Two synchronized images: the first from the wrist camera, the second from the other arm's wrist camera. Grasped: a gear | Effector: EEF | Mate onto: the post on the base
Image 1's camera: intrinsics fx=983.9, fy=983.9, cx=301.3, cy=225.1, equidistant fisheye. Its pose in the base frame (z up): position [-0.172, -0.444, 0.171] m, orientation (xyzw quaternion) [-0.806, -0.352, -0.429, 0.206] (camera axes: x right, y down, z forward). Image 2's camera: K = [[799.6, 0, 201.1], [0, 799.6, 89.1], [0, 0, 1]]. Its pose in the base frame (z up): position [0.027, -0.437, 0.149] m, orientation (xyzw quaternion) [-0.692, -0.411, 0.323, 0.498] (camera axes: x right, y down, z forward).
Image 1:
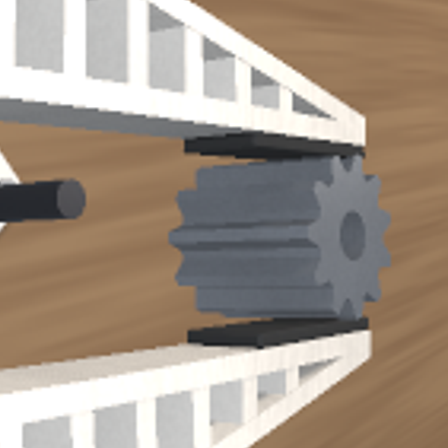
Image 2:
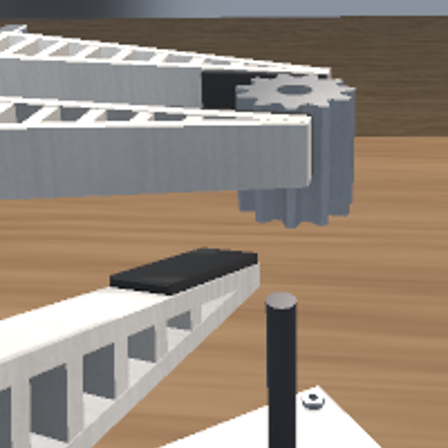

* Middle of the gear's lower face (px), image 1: (218, 240)
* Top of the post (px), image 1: (71, 198)
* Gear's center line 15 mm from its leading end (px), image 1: (301, 237)
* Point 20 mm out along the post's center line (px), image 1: (162, 192)
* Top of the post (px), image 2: (281, 300)
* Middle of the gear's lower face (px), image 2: (294, 202)
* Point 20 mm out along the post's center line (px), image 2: (280, 217)
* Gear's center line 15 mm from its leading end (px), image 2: (294, 131)
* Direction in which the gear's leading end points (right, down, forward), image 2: [0.03, 0.96, 0.29]
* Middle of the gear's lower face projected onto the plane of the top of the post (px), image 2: (294, 321)
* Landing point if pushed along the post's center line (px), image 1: (90, 244)
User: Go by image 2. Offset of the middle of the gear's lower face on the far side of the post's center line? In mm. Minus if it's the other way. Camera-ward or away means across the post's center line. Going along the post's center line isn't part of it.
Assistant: -8.1
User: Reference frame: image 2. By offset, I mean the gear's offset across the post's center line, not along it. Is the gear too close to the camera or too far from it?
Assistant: Too close
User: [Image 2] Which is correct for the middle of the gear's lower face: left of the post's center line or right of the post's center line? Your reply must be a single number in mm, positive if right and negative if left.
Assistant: +2.9
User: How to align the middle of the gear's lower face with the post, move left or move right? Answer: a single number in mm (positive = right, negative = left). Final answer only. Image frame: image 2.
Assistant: -2.9
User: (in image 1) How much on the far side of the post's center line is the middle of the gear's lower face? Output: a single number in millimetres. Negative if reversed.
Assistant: +3.9
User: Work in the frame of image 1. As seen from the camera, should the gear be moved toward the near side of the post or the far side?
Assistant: near
